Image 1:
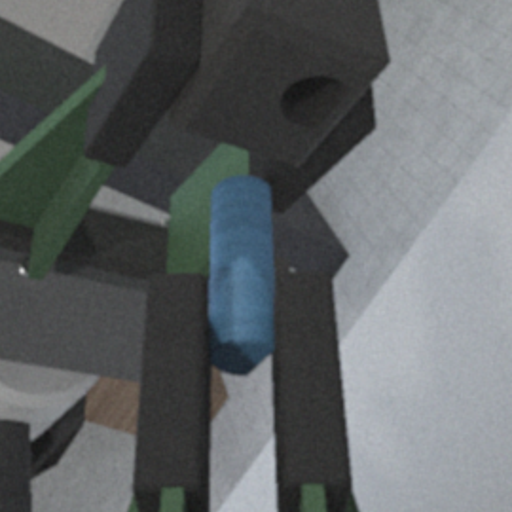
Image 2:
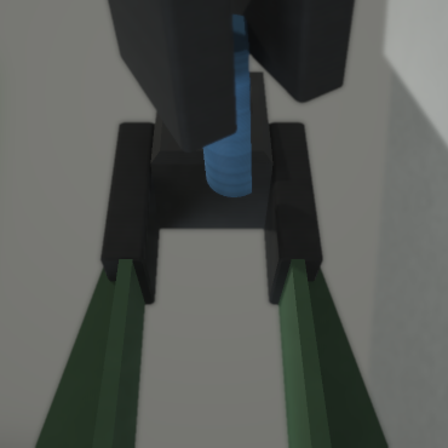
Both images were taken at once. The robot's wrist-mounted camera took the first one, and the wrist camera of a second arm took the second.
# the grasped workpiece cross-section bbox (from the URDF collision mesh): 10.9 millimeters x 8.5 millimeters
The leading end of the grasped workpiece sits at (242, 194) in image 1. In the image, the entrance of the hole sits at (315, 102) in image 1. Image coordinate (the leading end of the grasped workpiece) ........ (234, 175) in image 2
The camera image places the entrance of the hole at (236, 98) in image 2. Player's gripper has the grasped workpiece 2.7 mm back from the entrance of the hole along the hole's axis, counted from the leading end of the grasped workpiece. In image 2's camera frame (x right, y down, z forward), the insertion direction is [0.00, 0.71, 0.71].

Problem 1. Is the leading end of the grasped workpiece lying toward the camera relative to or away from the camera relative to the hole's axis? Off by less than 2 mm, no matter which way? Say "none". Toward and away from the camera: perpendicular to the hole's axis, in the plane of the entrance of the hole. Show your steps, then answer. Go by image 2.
Image 2: tip at (234, 175), hole at (236, 98)
Image 1: tip at (242, 194), hole at (315, 102)
Let g be the gap along the axis, d the offset away from image 2's camera, and s the offset to the right in image 2
s ≈ 0.4 mm
In image 2 it looks -14.7 mm out along the axis: 0.7 g + 0.71 d = -14.7
In image 1 it looks 14.1 mm out along the axis: 0.73 g - 0.52 d + 0.45 s = 14.1
Solving: g = 2.5 mm, d = -23.2 mm
Answer: Toward
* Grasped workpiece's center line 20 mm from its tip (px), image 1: (243, 287)
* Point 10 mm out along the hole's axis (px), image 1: (321, 151)
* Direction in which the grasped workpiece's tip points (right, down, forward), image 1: [-0.04, -0.78, 0.62]
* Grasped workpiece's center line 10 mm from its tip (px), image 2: (232, 139)
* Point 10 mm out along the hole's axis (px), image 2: (237, 65)
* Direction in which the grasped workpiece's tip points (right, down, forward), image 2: [0.06, 0.74, 0.67]
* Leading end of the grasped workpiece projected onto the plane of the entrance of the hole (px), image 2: (234, 183)
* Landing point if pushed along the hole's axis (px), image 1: (241, 182)
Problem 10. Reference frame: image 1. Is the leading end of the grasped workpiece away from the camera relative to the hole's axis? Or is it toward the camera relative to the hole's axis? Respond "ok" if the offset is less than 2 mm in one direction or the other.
Away
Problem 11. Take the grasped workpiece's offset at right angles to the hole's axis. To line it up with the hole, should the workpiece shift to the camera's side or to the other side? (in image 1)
the camera's side
